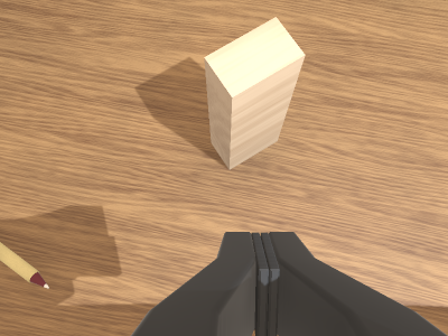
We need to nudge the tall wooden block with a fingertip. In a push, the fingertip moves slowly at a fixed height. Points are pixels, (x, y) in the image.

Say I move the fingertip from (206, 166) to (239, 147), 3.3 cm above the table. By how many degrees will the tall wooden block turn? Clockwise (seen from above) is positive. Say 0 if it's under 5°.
-22
